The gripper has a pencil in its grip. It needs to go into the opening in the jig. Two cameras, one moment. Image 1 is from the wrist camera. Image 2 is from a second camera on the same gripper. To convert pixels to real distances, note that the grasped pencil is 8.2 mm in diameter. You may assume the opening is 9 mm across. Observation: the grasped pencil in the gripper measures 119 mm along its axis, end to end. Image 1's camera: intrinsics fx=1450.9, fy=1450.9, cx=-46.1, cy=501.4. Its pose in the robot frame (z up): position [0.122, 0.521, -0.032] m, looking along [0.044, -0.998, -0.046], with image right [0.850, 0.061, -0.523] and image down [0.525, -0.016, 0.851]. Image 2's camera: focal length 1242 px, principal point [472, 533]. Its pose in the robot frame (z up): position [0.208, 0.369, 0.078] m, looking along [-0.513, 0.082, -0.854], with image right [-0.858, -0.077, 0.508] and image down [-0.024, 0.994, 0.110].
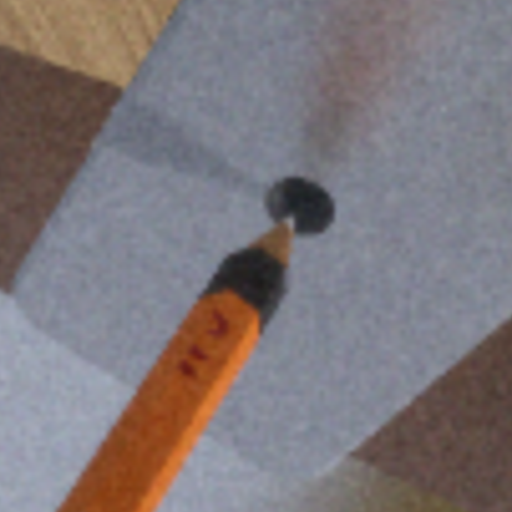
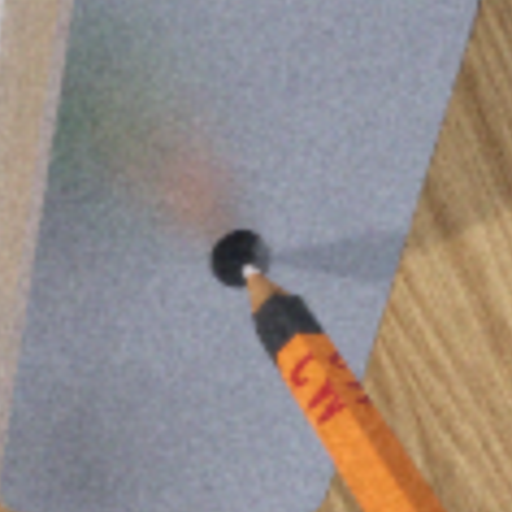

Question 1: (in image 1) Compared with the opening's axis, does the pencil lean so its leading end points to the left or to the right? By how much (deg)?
right, 4 degrees
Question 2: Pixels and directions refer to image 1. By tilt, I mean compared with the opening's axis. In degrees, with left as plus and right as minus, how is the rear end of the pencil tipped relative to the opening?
+4°
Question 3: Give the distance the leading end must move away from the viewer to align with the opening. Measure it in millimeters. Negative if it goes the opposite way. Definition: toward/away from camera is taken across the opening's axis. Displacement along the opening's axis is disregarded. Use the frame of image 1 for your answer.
0
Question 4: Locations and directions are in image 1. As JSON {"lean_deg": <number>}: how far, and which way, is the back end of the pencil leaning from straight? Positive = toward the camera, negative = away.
{"lean_deg": 6}
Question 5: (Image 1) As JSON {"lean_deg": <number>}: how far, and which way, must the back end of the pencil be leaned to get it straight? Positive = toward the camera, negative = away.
{"lean_deg": -6}
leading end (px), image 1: [291, 219]
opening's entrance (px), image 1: [299, 207]
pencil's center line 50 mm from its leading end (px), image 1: [128, 476]
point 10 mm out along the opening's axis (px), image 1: [274, 259]
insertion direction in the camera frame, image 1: [0.43, -0.73, 0.53]
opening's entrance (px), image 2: [241, 259]
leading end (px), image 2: [247, 267]
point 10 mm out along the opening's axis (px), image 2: [261, 290]
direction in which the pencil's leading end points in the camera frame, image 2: [-0.45, -0.66, 0.60]
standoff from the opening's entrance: 3 mm
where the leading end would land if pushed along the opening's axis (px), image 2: [242, 259]
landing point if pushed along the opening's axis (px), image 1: [298, 205]
